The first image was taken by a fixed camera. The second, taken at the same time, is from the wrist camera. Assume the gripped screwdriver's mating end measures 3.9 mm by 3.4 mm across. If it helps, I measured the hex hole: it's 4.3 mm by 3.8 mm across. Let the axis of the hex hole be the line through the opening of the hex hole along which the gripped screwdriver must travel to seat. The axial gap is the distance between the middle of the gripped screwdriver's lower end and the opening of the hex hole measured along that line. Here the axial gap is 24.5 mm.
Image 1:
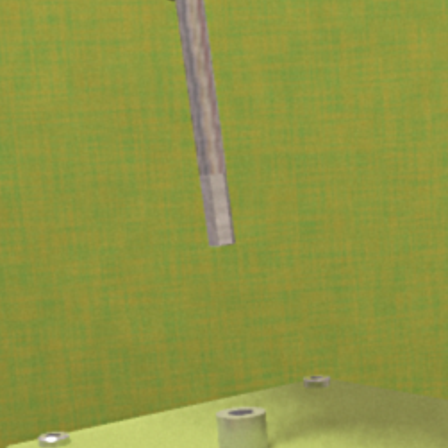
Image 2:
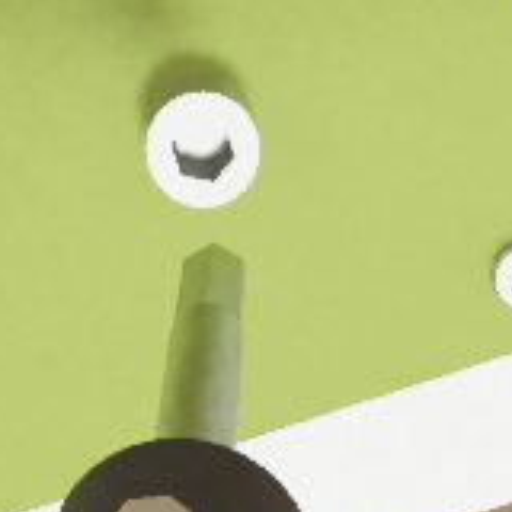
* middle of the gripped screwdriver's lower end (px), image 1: (222, 245)
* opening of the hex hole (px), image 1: (240, 412)
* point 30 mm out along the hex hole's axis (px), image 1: (224, 205)
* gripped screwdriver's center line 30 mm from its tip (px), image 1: (192, 26)
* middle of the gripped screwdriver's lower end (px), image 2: (214, 274)
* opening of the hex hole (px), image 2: (202, 150)
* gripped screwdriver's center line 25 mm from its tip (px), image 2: (194, 453)
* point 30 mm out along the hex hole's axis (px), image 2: (206, 286)
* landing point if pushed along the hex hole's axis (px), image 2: (210, 165)
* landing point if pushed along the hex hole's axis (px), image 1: (235, 413)
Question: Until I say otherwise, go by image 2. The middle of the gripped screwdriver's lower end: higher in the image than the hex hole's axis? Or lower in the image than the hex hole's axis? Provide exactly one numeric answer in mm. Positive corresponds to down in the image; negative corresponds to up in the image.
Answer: 1
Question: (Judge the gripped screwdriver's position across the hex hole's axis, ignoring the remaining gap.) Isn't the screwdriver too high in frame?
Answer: No
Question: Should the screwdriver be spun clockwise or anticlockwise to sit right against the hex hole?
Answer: anticlockwise
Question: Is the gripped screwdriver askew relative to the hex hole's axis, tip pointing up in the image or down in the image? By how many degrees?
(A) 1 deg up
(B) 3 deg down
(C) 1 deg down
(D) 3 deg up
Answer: D
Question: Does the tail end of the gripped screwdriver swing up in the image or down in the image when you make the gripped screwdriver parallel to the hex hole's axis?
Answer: up
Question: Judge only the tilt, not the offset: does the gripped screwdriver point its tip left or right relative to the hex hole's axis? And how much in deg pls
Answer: right, 3 deg
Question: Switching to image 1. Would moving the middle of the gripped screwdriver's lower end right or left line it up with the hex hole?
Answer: right
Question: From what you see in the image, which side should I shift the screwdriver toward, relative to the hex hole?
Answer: The right
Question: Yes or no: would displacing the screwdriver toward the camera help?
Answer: No
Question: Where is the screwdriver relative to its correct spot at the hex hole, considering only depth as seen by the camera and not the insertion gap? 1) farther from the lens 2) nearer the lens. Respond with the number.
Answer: 2
